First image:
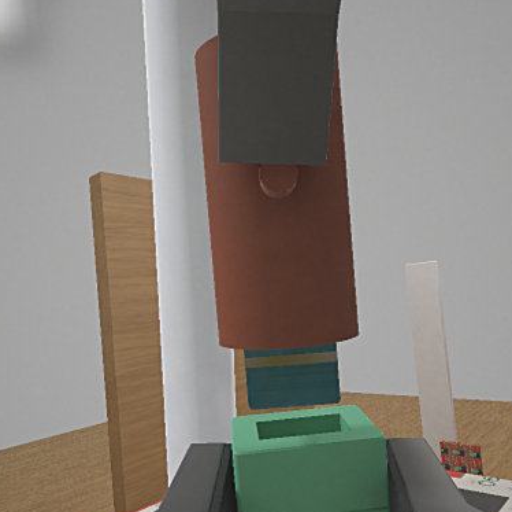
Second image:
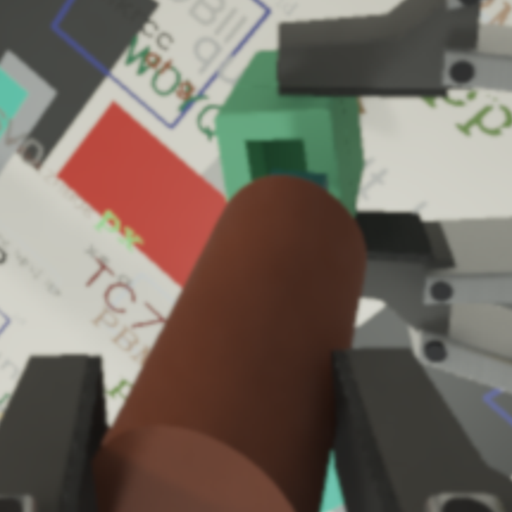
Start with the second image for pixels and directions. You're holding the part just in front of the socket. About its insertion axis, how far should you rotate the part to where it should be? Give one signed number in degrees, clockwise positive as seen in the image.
-5°
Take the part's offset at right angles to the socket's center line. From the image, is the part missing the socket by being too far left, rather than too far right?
No
